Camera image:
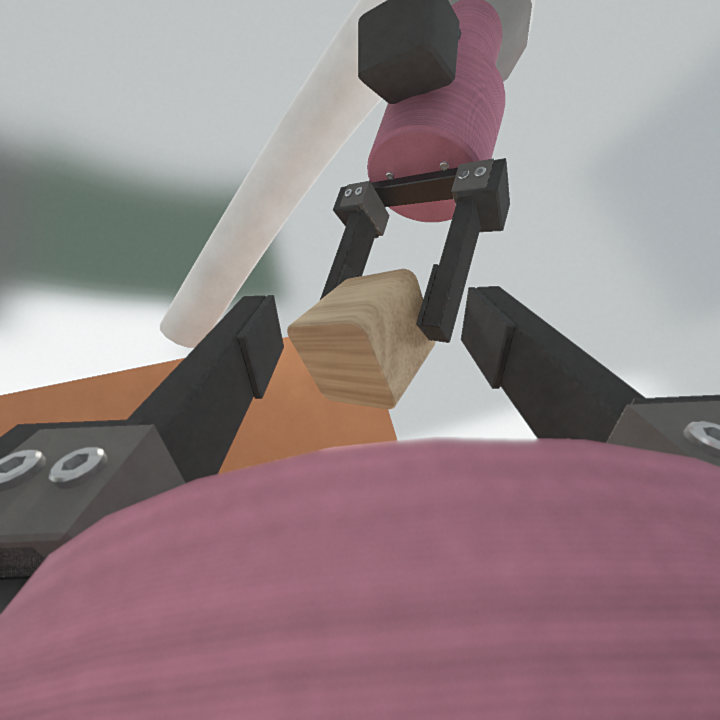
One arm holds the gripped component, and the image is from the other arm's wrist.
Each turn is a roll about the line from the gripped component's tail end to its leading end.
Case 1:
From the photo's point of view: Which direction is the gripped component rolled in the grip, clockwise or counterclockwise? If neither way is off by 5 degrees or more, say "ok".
counterclockwise
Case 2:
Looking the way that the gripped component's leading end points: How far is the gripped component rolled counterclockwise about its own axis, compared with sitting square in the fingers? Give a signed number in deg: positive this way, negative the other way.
-10
